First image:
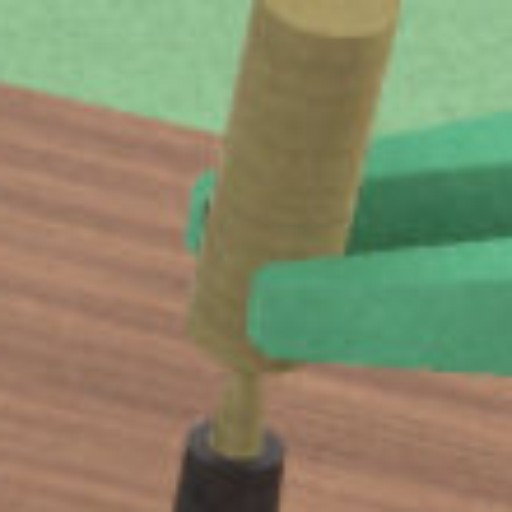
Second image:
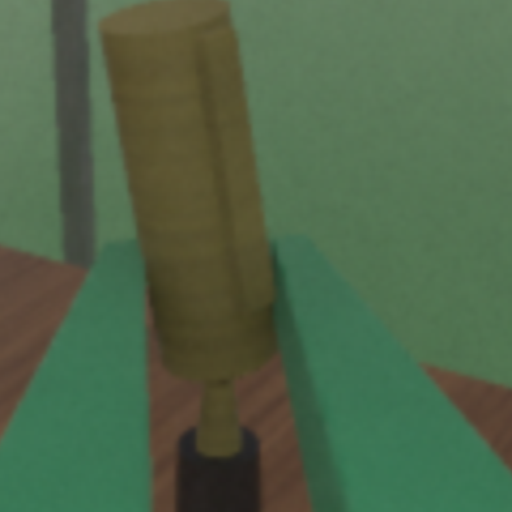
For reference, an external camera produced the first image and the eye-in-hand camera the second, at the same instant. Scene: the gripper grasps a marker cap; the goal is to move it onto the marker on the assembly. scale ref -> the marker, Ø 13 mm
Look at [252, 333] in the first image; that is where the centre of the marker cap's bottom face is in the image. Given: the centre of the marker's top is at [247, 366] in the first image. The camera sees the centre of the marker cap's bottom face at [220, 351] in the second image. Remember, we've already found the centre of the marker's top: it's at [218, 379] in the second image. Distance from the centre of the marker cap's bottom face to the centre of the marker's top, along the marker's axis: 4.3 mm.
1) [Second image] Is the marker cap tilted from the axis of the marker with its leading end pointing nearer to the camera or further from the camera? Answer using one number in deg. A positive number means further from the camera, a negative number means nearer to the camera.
+1
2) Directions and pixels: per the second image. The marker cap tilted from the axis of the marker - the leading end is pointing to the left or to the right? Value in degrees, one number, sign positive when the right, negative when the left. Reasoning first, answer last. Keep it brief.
Leading end at [220, 351]
30 mm back along its center line: [185, 142]
If it were straight, that would be at [220, 139]
The difference has a component of 34.9 px to the left
At about 8.08 px/mm, that's 34.9 / 8.08 = 4.3 mm
Its back end leans asin(4.3 / 30) = 8° that way, so its leading end points to the right
Answer: +8
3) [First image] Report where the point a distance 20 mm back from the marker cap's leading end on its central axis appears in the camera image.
[284, 192]
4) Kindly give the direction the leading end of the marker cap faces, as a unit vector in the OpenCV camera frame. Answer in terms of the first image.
[-0.16, 0.78, 0.61]
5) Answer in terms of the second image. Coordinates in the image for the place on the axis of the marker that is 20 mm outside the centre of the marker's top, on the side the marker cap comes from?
[219, 244]
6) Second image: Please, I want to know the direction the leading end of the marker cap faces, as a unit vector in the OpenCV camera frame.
[0.16, 0.91, 0.38]
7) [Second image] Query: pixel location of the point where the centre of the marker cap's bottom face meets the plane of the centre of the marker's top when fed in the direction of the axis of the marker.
[219, 379]
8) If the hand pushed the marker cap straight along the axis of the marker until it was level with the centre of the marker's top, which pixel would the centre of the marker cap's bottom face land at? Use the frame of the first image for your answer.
[247, 365]
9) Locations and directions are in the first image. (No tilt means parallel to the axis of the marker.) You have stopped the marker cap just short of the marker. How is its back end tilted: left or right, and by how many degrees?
Right, 3°
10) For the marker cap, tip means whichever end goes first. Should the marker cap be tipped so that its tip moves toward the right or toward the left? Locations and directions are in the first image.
Its tip should move toward the right.
